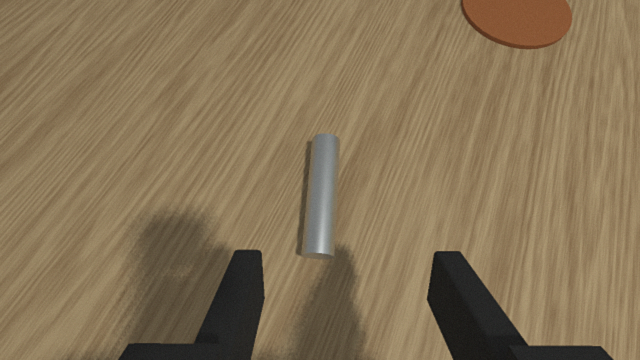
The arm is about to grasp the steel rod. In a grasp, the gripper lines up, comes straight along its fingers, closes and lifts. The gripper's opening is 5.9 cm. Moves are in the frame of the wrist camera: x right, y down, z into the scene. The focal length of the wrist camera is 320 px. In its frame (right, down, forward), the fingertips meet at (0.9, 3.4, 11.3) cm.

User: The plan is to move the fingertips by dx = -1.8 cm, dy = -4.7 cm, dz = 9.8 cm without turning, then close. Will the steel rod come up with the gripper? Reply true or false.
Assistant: true

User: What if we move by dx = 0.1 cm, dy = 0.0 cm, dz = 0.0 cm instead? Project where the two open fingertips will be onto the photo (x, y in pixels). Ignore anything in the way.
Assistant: (265, 275) and (432, 277)
